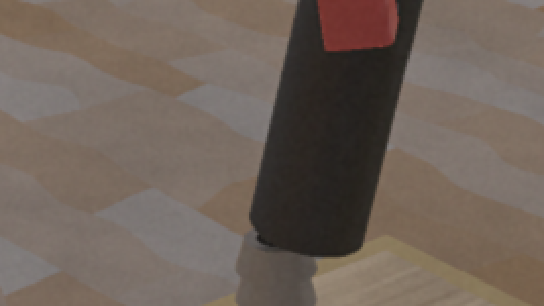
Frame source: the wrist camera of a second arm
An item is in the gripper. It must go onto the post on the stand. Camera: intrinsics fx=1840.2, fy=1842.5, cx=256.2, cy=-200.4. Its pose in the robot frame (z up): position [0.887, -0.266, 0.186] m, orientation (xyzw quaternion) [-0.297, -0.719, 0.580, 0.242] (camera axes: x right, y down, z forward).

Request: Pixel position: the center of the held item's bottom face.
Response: (305, 229)
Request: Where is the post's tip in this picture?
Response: (276, 237)
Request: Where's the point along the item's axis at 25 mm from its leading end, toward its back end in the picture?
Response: (343, 74)
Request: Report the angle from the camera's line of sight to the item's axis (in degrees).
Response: 65°
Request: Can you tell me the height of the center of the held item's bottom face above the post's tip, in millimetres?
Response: 1.9 mm
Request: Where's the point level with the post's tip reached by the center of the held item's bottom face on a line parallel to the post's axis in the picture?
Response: (305, 241)
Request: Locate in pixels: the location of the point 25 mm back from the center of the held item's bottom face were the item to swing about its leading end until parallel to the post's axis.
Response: (307, 69)
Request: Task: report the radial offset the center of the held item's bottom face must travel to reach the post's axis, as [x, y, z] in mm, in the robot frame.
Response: [2.1, -3.9, 0.0]
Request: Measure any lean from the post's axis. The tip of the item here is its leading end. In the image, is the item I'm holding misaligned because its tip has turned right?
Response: No
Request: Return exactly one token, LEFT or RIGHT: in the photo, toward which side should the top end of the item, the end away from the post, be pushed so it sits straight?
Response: LEFT
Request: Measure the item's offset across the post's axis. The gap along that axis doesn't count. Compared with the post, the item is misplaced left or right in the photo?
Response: Right
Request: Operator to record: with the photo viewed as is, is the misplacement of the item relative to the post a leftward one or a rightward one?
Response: Rightward
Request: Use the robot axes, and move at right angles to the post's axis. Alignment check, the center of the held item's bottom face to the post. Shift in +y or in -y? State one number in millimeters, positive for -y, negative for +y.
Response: 3.9
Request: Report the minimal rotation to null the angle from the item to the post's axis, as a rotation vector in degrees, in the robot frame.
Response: [9, 8, 0]
